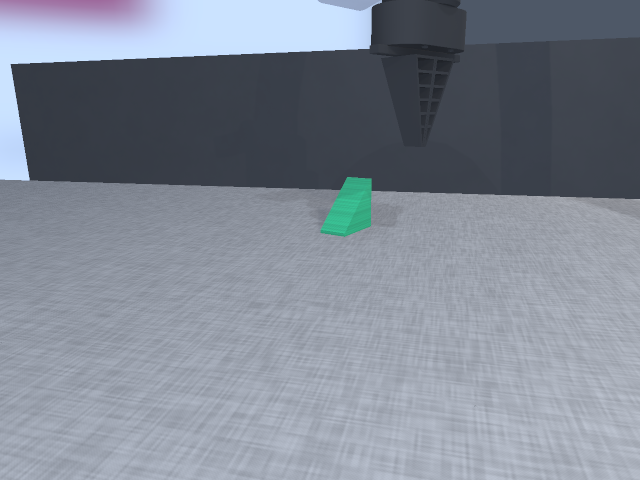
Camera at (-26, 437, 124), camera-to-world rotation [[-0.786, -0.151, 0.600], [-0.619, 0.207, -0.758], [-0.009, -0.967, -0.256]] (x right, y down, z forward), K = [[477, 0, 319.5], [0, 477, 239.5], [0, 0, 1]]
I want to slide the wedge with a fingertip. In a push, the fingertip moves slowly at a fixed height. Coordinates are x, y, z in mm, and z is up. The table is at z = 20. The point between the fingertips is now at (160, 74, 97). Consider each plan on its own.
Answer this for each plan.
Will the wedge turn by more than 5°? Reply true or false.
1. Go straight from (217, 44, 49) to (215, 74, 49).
true
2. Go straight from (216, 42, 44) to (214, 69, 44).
true
